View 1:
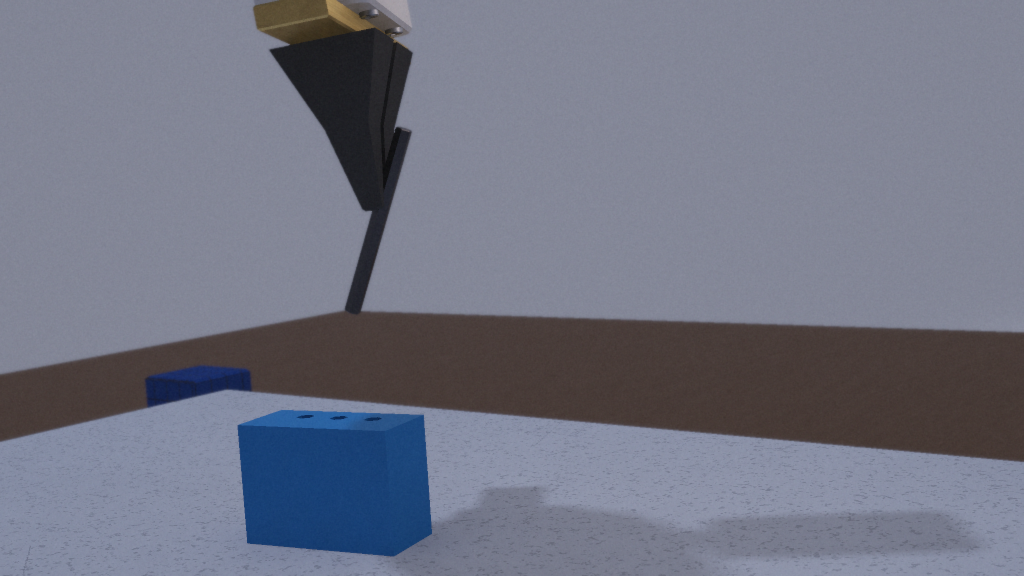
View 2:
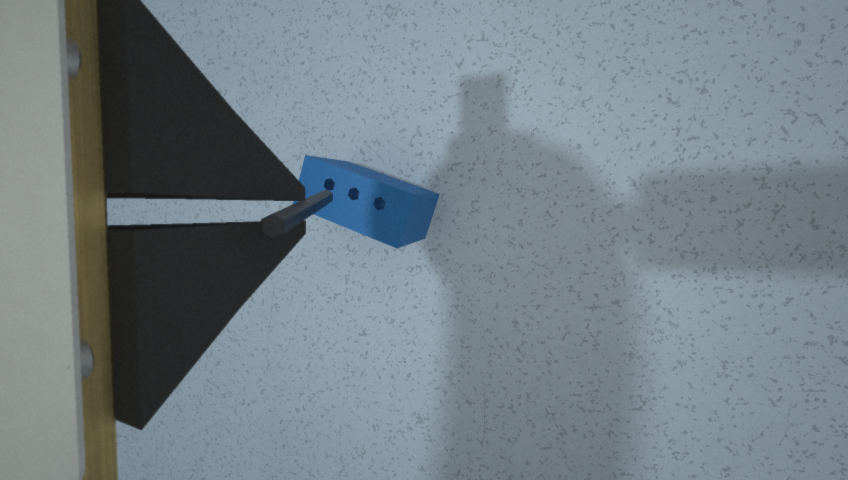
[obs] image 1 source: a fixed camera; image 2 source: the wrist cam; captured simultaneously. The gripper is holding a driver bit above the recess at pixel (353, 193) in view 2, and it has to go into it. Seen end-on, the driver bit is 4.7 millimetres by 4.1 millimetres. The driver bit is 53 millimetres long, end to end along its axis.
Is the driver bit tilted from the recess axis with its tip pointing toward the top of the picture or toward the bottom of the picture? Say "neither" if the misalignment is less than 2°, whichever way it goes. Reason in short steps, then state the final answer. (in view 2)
Tip at [326, 196]
50 mm back along its center line: [277, 223]
If it were straight, that would be at [184, 199]
The difference has a component of 25.3 px toward the bottom of the picture
At about 5.37 px/mm, that's 25.3 / 5.37 = 4.7 mm
Its tail end leans asin(4.7 / 50) = 5° that way, so its tip points toward the top of the picture
Answer: Up
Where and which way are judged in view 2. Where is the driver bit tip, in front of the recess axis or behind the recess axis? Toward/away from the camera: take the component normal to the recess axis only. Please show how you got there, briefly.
View 2: tip at [326, 196], recess at [353, 193]
View 1: tip at [352, 312], recess at [338, 417]
Let g be the gap along the axis, d the offset away from view 2's camera, and s the offset downward in view 2
s ≈ 0.8 mm
In view 2 it looks 8.3 mm out along the axis: 0.47 g + 0.88 d = 8.3
In view 1 it looks 28.8 mm out along the axis: 0.98 g + 0.05 d - 0.18 s = 28.8
Solving: g = 29.9 mm, d = -6.5 mm
Answer: In front
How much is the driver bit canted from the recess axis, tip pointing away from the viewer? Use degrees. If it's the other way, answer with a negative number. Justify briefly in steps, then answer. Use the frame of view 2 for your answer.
Tip at [326, 196]
50 mm back along its center line: [277, 223]
If it were straight, that would be at [184, 199]
The difference has a component of 76.4 px toward the viewer
At about 4.26 px/mm, that's 76.4 / 4.26 = 17.9 mm
Its tail end leans asin(17.9 / 50) = 21° that way, so its tip points away from the viewer
Answer: 21
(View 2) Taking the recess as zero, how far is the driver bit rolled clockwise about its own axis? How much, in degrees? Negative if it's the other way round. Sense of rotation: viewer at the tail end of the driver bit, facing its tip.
-14
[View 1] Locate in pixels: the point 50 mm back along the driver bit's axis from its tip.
[401, 139]
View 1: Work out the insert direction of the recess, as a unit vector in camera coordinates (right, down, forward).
[0.06, 0.99, 0.10]
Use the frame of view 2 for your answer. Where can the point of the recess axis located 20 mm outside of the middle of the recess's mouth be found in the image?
[325, 194]
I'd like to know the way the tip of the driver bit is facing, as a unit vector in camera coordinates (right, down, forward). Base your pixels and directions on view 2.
[-0.03, -0.18, 0.98]
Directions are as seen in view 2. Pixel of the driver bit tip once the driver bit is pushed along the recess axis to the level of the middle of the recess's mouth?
[368, 195]
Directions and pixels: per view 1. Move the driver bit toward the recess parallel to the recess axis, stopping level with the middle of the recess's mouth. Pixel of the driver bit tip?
[360, 417]
